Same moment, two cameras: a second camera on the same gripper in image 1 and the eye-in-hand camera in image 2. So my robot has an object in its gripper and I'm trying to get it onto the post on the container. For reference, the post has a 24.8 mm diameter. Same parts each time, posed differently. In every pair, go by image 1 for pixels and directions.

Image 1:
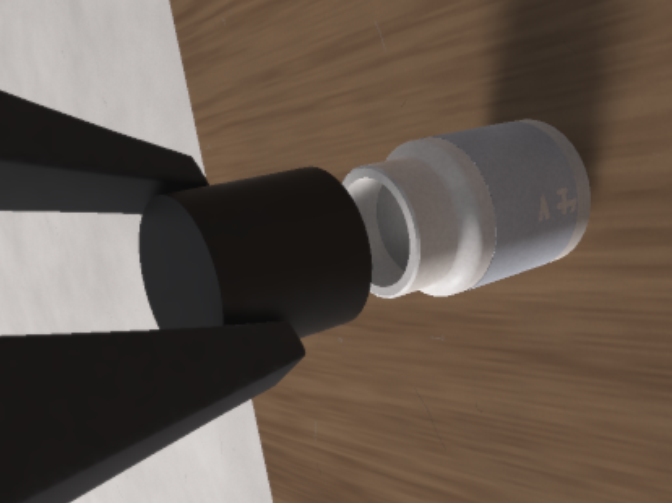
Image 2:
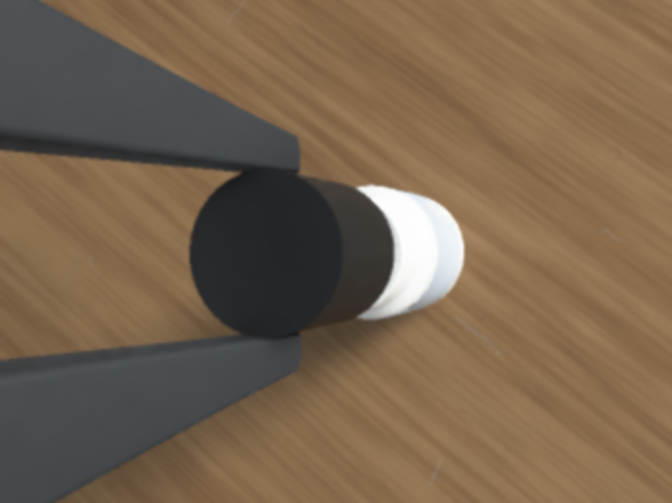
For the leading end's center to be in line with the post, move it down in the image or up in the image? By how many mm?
0.0 mm
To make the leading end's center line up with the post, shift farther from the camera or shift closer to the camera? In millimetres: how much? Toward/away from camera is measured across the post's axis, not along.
0.0 mm
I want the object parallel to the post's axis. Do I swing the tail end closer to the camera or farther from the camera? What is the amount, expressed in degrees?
0°
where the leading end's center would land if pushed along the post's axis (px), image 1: [373, 232]
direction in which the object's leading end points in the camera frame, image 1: [0.78, -0.22, 0.58]

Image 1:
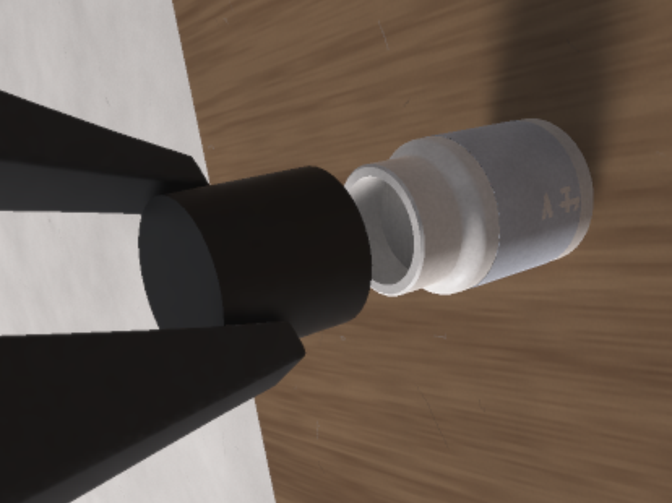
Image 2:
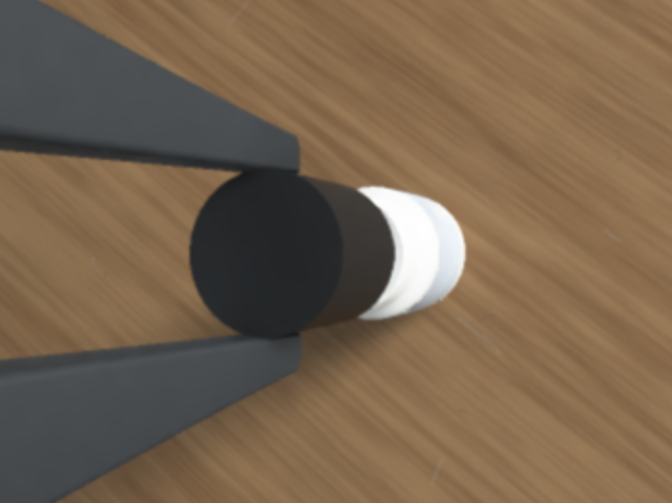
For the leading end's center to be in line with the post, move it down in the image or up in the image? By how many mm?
0.0 mm
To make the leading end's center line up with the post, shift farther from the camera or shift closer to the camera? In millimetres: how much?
farther, 0.1 mm
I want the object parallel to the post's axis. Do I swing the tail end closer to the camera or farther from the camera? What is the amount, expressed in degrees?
0°
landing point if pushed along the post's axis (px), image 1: [377, 231]
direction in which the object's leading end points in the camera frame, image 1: [0.78, -0.22, 0.59]

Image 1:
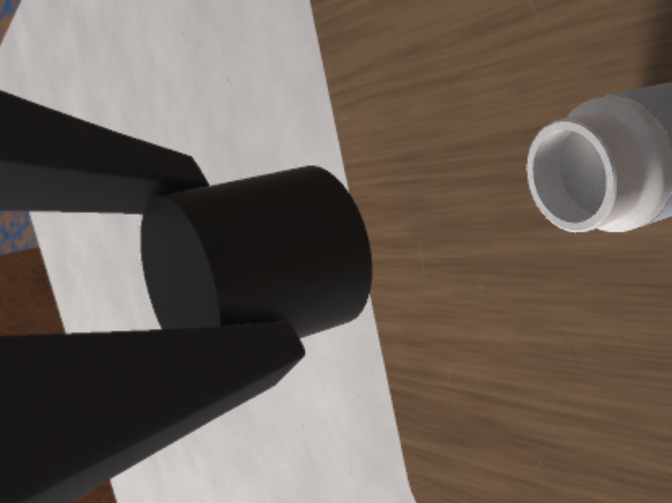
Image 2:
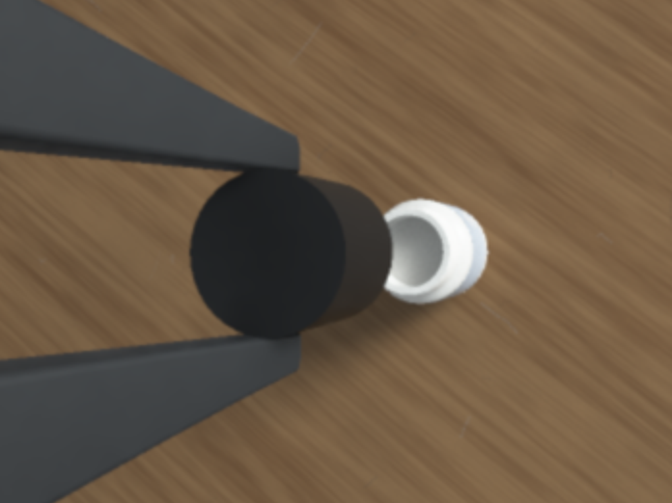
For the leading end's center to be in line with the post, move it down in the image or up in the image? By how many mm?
0.0 mm
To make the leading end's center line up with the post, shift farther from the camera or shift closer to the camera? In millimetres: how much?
0.0 mm
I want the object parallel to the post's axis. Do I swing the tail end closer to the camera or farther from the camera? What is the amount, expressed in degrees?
0°
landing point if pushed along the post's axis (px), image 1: [568, 176]
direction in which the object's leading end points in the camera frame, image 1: [0.80, -0.23, 0.56]

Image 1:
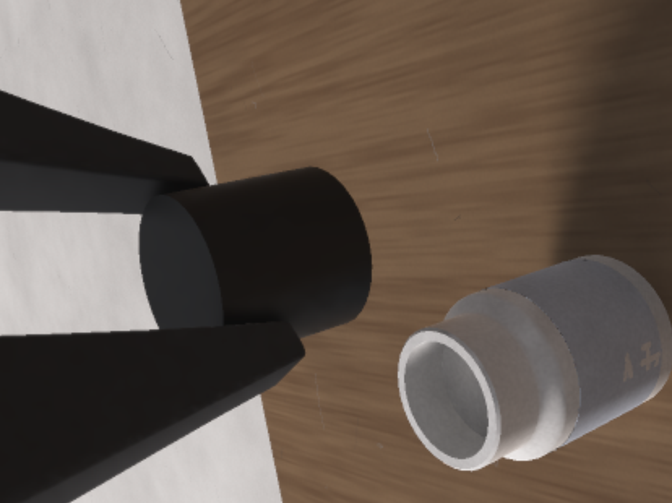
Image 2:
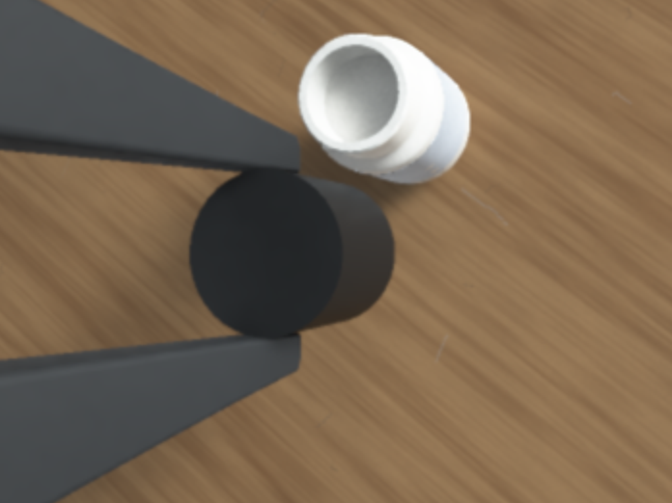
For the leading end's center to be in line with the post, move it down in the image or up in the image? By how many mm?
down, 31.3 mm
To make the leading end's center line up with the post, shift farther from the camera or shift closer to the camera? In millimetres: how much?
closer, 10.4 mm
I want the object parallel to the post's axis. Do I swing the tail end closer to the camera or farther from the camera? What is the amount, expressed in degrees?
0°
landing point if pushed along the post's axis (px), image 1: [351, 238]
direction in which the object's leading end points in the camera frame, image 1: [0.78, -0.21, 0.59]
